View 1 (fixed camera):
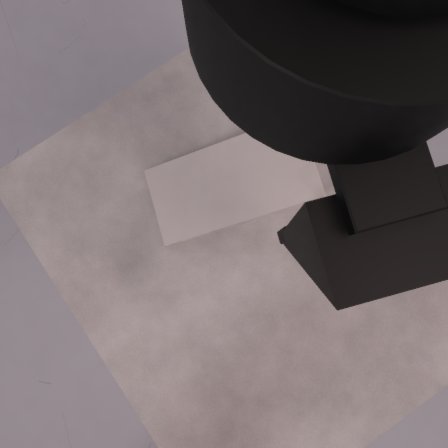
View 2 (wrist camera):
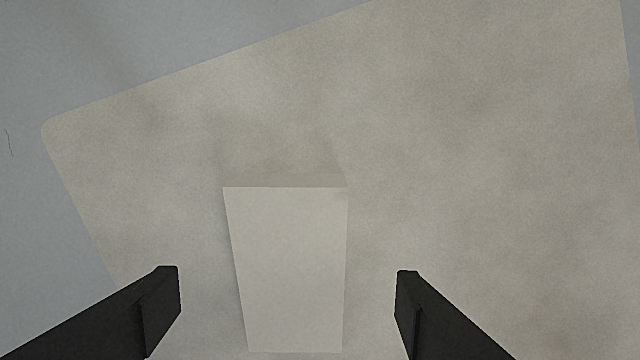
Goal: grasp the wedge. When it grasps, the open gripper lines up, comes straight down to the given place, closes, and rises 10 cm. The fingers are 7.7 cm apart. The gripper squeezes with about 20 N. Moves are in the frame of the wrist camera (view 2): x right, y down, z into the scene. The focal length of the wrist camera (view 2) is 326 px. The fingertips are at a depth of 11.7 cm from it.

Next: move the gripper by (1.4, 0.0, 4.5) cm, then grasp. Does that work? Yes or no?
No

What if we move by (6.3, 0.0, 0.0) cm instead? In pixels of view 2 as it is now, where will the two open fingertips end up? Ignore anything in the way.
(355, 289) and (571, 293)

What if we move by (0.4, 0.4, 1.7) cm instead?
(208, 285) and (396, 289)

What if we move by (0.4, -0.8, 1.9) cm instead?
(209, 255) and (394, 259)

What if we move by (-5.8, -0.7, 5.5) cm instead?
(115, 241) and (261, 244)

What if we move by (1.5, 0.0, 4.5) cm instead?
(249, 258) and (404, 261)

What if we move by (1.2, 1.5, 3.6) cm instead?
(239, 294) and (403, 297)

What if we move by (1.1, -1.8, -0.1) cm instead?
(208, 240) and (426, 244)
